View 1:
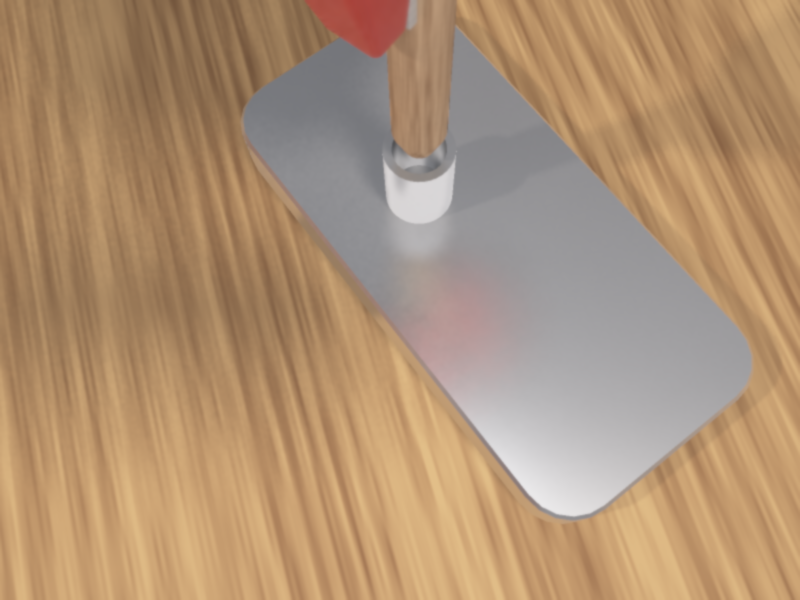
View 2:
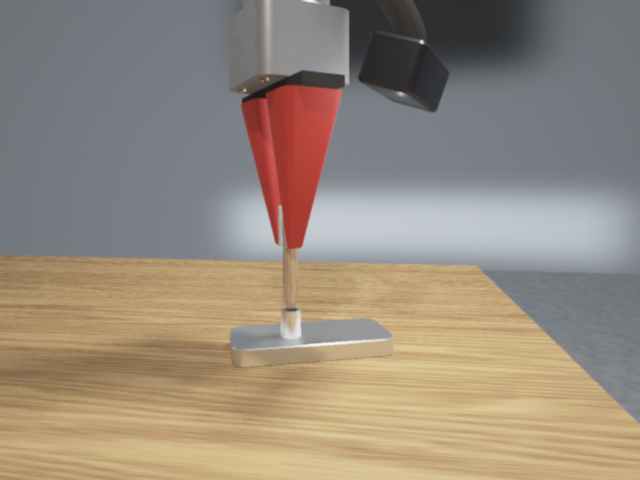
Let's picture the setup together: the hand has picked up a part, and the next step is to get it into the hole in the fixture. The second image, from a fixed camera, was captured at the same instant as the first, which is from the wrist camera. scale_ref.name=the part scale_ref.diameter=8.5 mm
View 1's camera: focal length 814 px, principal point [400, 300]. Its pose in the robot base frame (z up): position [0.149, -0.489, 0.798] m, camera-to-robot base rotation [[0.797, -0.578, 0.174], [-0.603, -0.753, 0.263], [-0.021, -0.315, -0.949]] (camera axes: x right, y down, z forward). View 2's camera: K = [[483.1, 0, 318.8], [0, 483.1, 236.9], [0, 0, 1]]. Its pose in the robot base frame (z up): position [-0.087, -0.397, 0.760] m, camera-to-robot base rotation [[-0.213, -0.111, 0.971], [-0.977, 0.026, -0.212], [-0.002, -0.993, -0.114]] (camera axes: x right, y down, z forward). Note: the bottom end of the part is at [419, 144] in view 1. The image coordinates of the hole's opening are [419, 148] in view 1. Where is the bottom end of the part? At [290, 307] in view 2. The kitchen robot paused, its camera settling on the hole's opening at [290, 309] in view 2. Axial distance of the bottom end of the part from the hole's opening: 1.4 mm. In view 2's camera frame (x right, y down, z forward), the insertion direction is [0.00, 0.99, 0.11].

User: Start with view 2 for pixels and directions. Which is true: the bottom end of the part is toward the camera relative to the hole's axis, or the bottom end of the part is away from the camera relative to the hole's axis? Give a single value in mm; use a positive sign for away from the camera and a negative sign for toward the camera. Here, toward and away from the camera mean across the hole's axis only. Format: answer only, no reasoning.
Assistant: 0.0

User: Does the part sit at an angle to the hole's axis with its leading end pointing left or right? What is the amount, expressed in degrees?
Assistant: 0 degrees
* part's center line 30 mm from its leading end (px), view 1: [420, 19]
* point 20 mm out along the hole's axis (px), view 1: [419, 74]
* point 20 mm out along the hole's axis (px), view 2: [290, 276]
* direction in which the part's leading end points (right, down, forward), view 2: [0.00, 0.99, 0.11]
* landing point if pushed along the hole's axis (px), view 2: [290, 309]
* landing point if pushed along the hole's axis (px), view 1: [419, 148]
